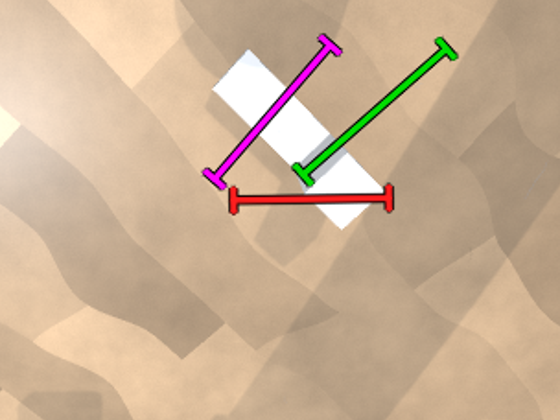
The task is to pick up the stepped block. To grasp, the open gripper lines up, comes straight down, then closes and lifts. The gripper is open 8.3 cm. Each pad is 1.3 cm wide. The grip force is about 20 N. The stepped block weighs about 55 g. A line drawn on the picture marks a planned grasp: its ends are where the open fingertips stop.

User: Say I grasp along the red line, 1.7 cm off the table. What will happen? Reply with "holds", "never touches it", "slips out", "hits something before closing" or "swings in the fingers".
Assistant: slips out
